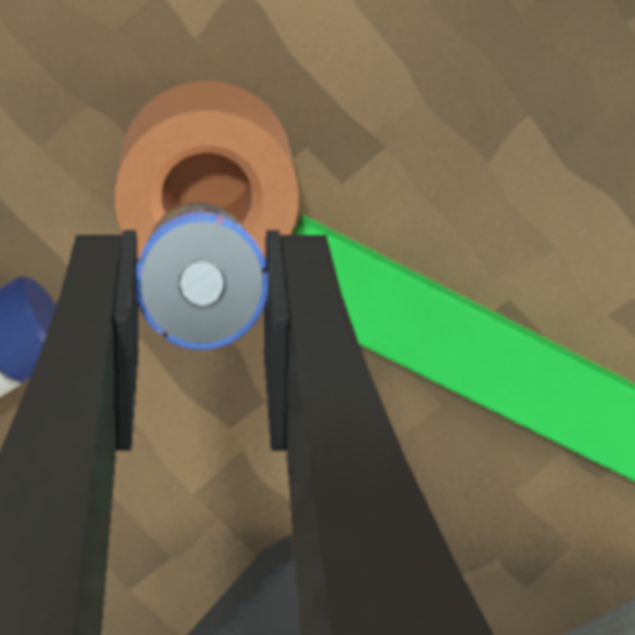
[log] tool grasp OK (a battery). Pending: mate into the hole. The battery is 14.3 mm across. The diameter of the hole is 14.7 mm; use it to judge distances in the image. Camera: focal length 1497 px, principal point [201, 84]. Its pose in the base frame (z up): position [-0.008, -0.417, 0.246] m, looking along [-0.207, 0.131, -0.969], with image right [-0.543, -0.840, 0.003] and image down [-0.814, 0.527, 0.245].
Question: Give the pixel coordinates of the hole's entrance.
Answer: [206, 199]

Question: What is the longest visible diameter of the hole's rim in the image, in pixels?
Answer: 92 px

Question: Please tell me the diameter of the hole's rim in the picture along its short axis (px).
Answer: 87 px

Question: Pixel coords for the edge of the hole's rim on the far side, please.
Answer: [207, 243]

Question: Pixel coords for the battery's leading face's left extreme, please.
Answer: [146, 253]

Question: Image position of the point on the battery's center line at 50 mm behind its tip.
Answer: [201, 282]

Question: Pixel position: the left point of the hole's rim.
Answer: [160, 200]

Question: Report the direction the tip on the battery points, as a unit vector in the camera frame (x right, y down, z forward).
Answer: [-0.01, 0.05, 1.00]

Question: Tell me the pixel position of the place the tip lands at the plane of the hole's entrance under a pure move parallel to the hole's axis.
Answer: [197, 186]

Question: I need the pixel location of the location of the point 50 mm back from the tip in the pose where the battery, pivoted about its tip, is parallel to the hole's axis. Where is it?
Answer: [198, 418]

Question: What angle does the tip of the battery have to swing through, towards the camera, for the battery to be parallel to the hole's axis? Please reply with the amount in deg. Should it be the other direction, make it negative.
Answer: 17

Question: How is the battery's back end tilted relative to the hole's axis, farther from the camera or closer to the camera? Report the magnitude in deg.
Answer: closer, 17°

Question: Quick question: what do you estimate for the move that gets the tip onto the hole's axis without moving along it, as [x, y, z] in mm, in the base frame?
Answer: [-2.6, 0.0, 0.0]

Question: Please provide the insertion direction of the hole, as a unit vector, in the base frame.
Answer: [0.00, 0.00, -1.00]

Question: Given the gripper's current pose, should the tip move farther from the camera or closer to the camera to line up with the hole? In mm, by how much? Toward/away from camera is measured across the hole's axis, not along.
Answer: farther, 2.2 mm

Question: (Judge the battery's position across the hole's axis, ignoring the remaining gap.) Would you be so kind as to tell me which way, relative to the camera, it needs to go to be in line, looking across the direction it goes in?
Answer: Away from the camera

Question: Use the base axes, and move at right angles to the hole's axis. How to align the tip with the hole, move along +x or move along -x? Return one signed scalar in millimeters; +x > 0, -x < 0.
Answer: -2.6
